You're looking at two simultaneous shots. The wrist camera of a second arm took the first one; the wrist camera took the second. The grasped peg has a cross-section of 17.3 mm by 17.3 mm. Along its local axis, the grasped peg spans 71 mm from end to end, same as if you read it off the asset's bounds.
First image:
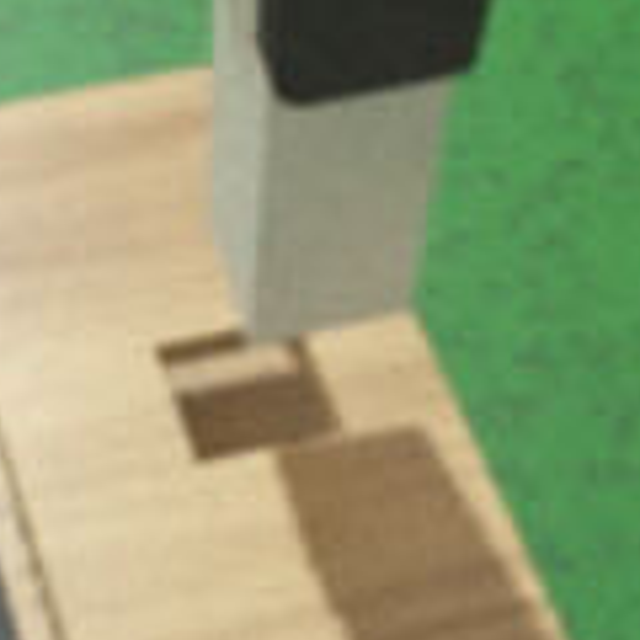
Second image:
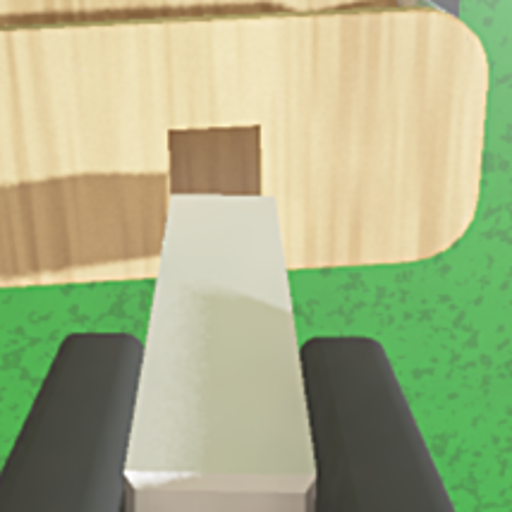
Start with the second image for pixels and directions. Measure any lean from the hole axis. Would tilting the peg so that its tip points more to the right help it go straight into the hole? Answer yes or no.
no
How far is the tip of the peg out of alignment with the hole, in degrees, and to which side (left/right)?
4.2 degrees, right
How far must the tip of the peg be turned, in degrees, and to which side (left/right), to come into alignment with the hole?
4.2 degrees, left
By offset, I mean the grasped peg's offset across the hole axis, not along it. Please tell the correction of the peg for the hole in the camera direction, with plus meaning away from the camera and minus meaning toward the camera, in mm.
-5.1 mm
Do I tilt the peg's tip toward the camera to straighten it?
Yes.
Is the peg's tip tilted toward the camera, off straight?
No.
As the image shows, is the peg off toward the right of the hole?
No
